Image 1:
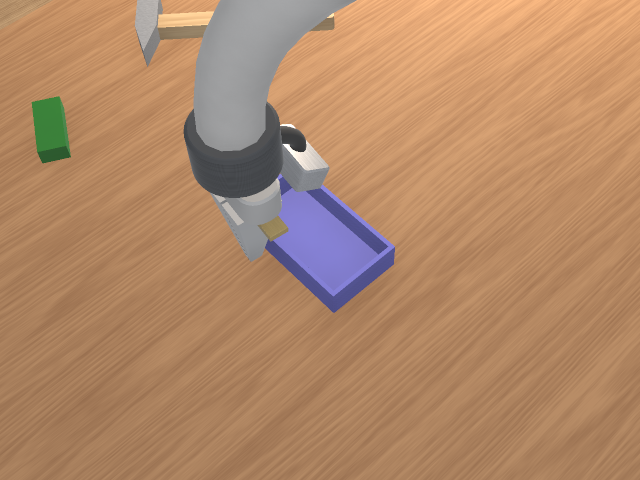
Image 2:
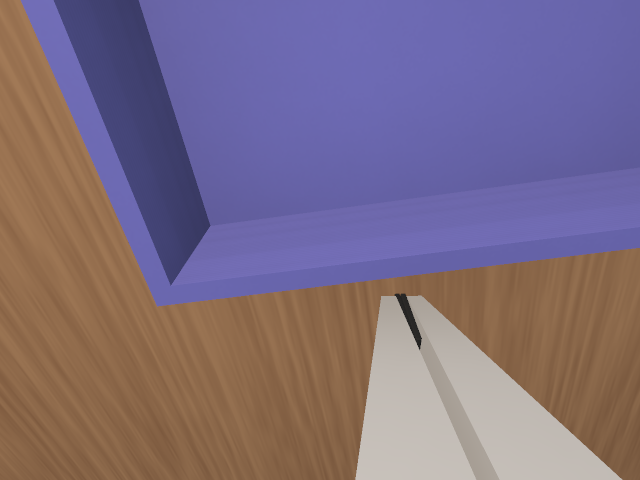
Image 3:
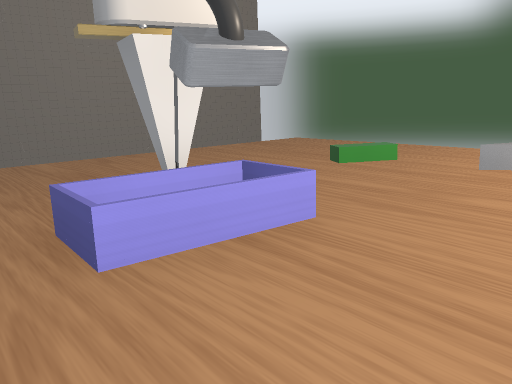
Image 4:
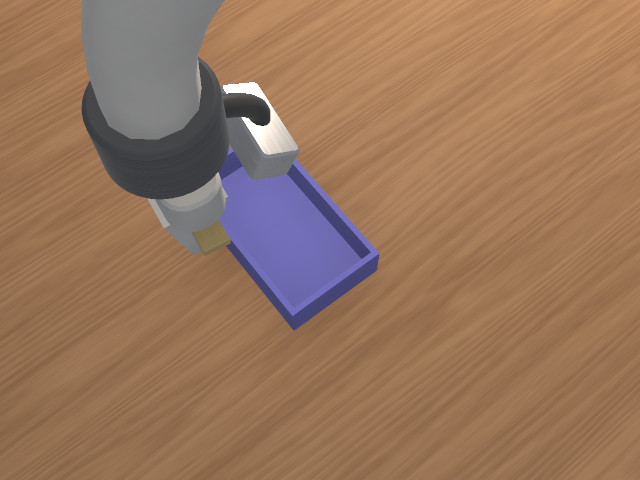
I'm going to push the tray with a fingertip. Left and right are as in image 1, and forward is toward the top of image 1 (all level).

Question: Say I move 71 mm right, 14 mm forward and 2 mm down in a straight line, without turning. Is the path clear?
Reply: No.
